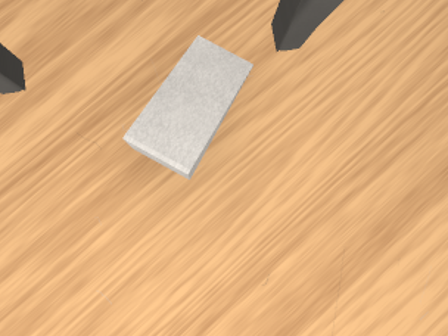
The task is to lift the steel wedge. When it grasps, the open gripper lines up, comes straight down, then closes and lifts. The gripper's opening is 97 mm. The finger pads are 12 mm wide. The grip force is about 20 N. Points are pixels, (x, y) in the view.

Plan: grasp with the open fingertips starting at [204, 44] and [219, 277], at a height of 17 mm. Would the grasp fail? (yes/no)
yes
